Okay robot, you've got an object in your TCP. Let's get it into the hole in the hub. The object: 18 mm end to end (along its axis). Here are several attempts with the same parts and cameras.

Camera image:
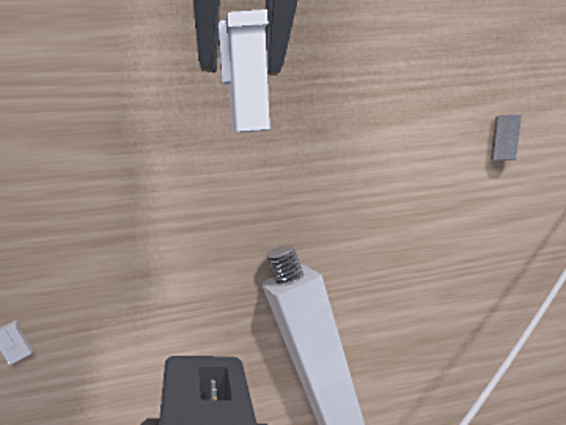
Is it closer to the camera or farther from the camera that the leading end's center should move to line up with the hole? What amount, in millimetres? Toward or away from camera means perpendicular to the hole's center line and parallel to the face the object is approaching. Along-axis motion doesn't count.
0 mm
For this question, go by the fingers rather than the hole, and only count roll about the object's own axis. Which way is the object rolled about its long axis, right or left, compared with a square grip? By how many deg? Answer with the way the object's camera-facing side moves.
0 deg
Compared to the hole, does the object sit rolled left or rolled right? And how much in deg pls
2 deg left
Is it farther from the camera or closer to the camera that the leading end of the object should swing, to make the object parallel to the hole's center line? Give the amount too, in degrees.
1 deg closer
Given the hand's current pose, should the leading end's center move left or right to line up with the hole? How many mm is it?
4 mm left
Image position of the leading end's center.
(249, 131)
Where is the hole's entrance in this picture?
(214, 382)

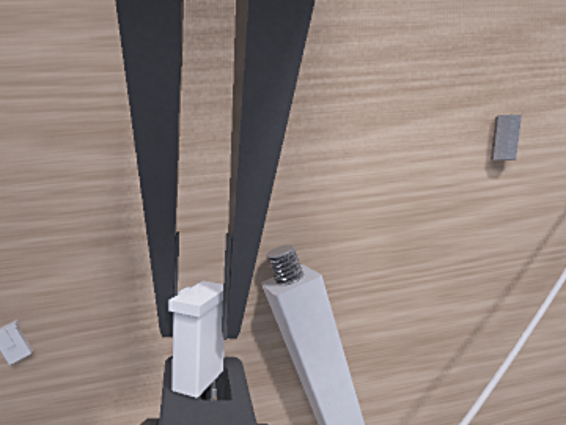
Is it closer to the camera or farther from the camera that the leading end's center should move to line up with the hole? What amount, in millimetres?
0 mm
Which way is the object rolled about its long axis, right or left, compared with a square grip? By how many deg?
28 deg left
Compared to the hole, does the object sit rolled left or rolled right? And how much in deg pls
28 deg left
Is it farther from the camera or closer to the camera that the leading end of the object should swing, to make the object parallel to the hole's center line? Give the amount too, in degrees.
1 deg farther
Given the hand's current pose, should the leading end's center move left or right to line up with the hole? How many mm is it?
3 mm right
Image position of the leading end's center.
(198, 380)
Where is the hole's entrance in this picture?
(214, 382)

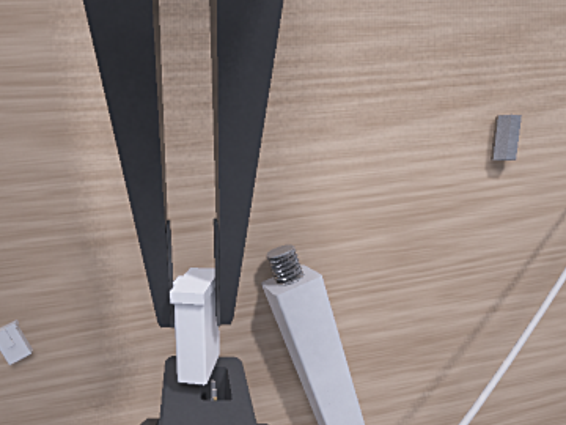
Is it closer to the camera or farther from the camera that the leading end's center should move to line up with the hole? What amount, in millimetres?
0 mm
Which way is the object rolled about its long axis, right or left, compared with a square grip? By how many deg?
16 deg left
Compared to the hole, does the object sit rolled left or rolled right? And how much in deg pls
16 deg left
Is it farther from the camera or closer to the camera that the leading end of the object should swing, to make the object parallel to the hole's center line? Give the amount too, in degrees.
1 deg closer
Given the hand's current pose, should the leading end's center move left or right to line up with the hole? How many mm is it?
3 mm right
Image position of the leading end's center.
(199, 367)
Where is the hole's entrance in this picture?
(214, 382)

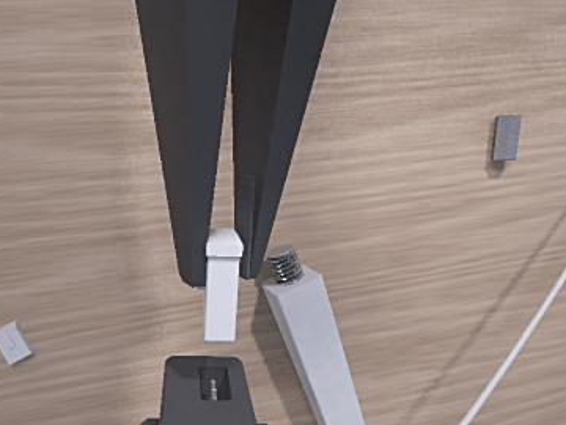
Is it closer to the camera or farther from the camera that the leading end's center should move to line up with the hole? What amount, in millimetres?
0 mm
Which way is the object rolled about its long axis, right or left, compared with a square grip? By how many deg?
28 deg left
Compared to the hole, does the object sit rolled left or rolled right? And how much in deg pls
0 deg
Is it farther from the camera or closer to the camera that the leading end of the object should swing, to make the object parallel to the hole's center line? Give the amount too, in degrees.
0 deg
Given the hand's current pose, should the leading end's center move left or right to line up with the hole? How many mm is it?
0 mm
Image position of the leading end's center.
(217, 328)
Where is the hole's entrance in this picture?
(214, 382)

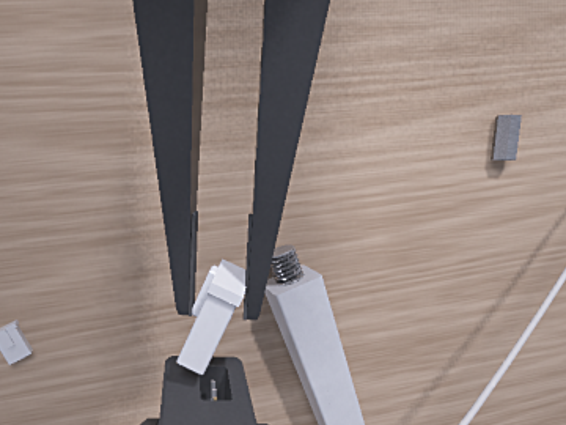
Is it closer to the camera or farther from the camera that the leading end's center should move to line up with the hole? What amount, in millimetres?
2 mm closer
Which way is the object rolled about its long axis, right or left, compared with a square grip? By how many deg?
5 deg left
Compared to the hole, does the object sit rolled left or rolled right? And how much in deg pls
12 deg left
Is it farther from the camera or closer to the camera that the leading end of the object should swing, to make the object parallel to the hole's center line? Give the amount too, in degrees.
6 deg closer
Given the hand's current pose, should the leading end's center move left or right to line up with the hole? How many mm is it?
4 mm right
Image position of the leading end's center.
(195, 353)
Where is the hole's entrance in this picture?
(214, 382)
